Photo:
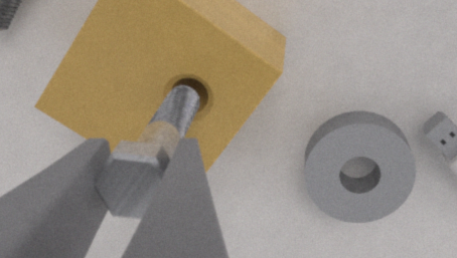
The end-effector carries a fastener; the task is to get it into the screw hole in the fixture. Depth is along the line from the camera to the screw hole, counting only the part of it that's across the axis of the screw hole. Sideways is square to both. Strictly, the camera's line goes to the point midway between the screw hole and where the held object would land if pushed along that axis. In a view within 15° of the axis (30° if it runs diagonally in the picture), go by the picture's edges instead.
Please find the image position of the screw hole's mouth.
[188, 98]
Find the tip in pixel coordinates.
[184, 100]
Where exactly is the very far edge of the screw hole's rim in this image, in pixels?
[180, 113]
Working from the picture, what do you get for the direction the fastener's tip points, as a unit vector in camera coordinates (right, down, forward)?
[0.01, -0.41, 0.91]
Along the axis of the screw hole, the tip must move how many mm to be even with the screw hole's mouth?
1.8 mm
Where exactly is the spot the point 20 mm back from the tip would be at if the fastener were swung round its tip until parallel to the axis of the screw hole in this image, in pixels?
[167, 132]
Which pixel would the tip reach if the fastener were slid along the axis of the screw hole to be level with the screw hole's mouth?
[185, 97]
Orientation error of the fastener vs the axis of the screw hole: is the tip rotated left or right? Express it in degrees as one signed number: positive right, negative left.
1
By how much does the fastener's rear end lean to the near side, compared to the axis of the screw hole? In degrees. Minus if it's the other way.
1
